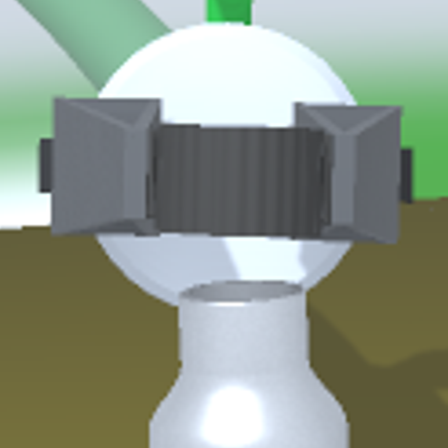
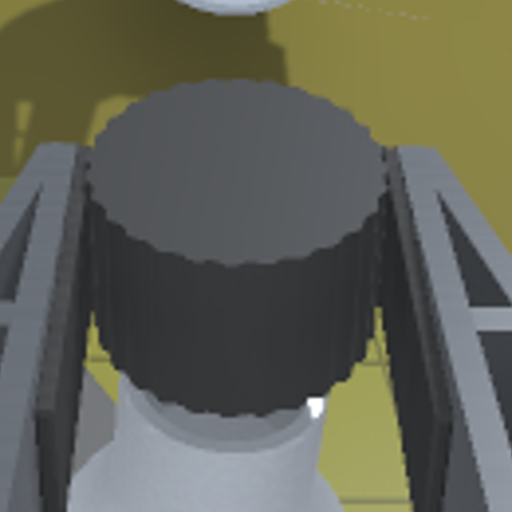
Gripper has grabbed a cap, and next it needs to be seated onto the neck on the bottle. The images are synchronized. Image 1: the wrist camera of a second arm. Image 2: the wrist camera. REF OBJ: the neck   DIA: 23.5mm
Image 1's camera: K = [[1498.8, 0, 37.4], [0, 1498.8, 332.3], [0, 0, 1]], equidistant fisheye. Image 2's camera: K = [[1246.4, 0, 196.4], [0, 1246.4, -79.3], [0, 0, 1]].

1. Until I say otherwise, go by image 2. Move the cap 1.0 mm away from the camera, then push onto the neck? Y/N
No. Swing the cap's upper end 4 deg right and 5 deg away from the camera, pivoting on its leading end. Then make that move, and slide it straight on.

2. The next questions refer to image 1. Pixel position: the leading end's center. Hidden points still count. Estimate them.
(238, 232)

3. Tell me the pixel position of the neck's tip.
(241, 290)

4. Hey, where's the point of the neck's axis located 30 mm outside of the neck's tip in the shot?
(232, 126)

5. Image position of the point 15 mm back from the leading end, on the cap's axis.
(240, 150)

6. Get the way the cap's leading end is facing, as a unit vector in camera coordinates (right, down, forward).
[-0.02, 0.99, 0.12]

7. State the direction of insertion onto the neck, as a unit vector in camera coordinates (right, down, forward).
[0.08, 0.98, 0.20]

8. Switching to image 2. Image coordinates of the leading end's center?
(233, 305)

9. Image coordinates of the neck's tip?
(224, 376)

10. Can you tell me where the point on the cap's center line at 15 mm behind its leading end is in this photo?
(235, 194)

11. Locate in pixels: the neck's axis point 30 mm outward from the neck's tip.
(251, 146)

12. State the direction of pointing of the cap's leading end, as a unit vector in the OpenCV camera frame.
[0.00, 0.90, 0.44]

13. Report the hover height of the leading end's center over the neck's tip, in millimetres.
10.6 mm

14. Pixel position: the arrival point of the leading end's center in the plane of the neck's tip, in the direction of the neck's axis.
(224, 383)

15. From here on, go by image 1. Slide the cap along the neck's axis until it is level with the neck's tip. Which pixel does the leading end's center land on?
(241, 289)
